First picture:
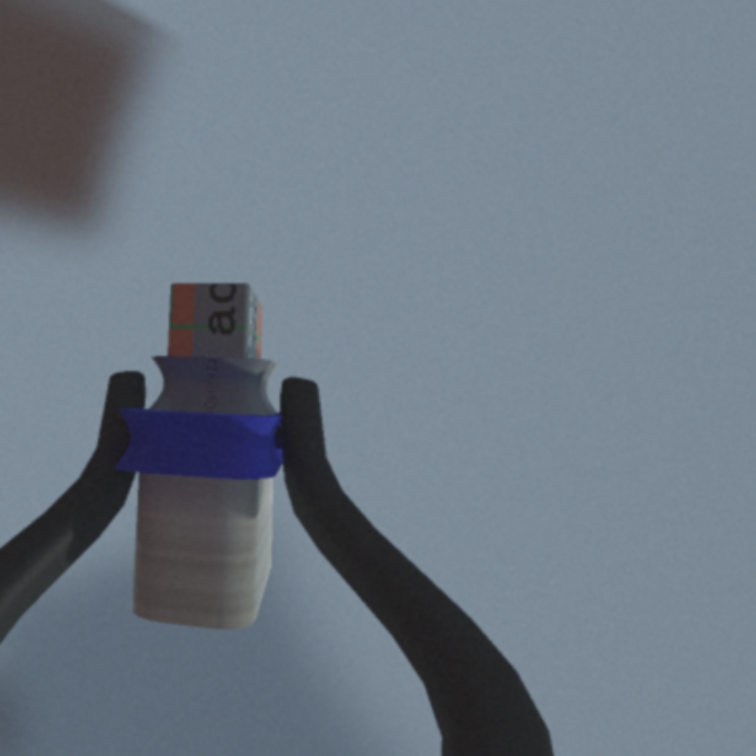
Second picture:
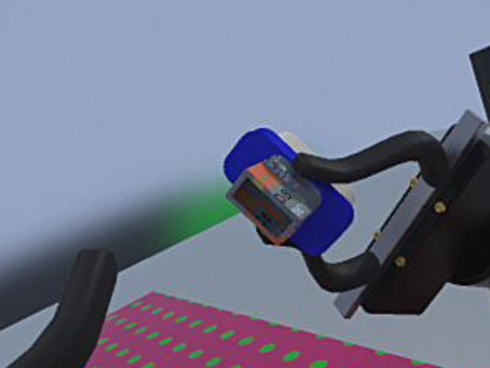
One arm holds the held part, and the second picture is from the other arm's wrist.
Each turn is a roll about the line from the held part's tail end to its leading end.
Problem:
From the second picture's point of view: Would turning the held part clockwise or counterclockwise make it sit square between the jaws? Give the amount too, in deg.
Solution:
counterclockwise, 10 degrees
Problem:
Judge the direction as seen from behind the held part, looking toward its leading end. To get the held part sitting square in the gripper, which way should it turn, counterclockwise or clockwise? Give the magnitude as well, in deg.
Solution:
clockwise, 10 degrees
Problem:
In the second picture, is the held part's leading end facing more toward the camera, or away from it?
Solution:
toward
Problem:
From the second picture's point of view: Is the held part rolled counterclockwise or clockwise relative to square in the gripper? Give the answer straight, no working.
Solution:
clockwise
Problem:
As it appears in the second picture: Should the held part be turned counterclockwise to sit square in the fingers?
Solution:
yes
